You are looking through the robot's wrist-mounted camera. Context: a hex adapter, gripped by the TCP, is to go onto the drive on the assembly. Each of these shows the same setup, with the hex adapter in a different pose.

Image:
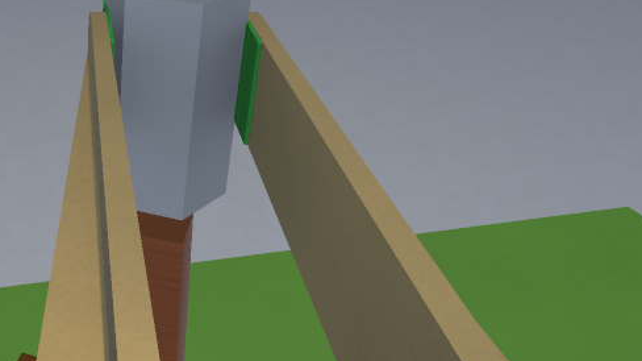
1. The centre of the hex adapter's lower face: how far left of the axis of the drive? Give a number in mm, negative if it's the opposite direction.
0.1
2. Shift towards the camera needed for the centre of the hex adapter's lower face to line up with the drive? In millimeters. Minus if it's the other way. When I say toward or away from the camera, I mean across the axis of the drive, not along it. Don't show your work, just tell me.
0.1
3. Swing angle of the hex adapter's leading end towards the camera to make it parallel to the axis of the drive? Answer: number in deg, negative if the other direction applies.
3
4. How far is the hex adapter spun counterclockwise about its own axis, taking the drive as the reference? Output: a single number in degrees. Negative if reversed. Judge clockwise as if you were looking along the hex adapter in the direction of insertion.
0

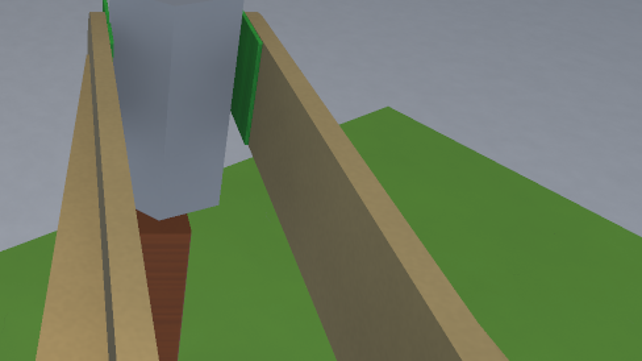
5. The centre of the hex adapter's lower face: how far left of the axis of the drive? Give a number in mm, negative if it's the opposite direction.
-0.1
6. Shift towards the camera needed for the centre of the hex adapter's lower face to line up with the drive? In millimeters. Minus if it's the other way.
1.5
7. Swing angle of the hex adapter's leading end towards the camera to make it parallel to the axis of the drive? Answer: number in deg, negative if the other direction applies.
1
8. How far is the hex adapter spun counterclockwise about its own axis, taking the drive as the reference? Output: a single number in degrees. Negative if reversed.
20

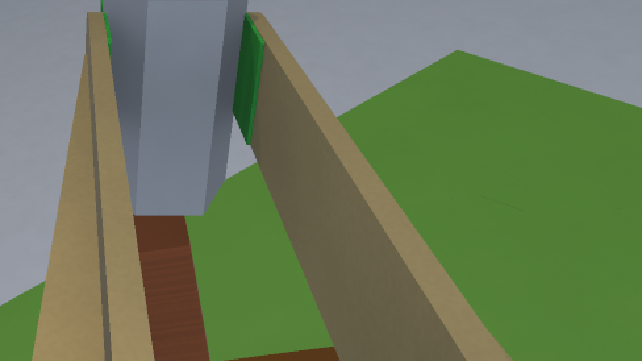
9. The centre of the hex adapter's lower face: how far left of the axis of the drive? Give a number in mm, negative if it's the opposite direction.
-2.8
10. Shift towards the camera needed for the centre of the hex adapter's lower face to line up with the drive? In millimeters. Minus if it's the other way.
3.1
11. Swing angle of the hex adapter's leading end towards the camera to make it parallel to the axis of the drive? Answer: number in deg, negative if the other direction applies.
0
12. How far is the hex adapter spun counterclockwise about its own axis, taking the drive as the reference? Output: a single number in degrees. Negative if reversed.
1
